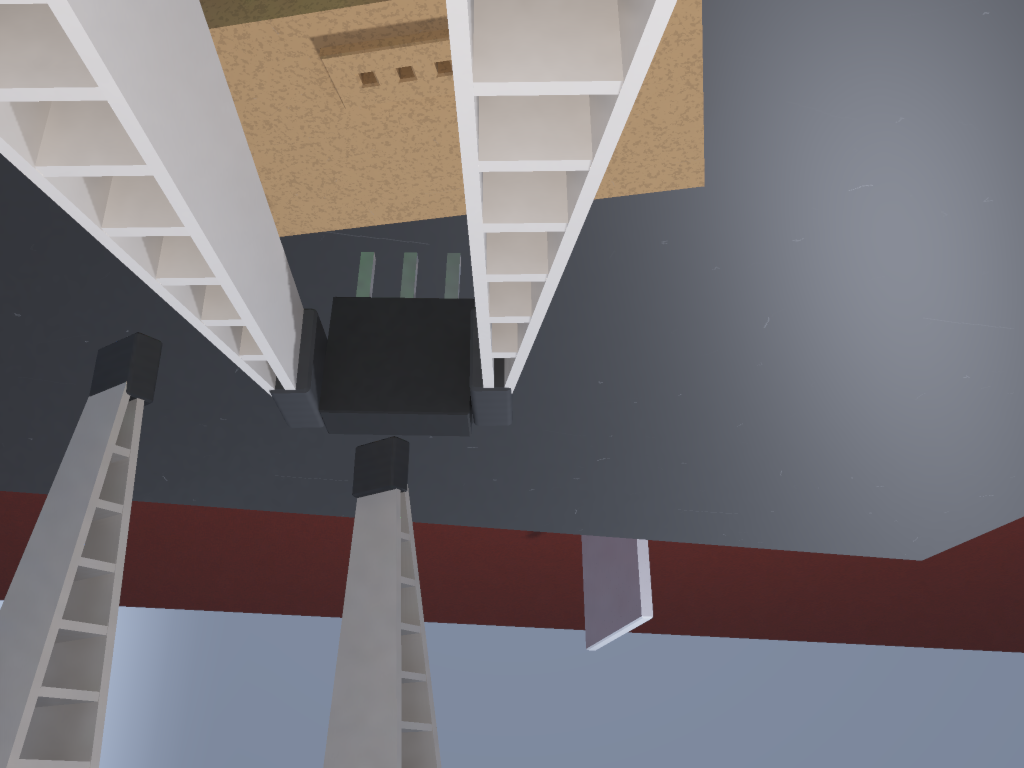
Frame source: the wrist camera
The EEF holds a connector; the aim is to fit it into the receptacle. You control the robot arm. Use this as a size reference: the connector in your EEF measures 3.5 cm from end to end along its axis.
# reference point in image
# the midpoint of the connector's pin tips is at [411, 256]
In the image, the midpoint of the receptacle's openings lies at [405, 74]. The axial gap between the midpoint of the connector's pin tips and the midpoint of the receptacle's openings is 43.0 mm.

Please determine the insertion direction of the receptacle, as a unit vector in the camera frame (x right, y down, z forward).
[-0.01, -0.90, 0.44]

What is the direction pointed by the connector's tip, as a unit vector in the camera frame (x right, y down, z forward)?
[0.02, -0.88, 0.47]

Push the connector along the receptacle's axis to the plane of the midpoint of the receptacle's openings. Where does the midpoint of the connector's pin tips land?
[419, 80]

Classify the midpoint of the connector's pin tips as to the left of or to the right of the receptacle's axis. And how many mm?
Right, 2.9 mm

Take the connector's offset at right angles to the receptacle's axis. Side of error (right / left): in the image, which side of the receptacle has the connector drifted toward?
Right

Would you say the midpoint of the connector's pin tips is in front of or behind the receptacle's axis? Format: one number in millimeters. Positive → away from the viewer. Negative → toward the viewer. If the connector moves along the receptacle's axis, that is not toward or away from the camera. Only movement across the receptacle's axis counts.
1.5

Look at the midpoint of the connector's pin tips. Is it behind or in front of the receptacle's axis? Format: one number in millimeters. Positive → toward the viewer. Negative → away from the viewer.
-1.5

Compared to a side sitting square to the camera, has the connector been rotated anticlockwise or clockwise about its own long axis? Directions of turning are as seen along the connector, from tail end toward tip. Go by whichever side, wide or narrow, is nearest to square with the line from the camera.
Anticlockwise

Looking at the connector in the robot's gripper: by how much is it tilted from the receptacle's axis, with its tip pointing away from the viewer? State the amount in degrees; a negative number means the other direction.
1

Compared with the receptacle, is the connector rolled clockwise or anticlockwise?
Clockwise

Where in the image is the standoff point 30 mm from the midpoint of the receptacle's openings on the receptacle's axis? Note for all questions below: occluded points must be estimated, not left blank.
[398, 193]
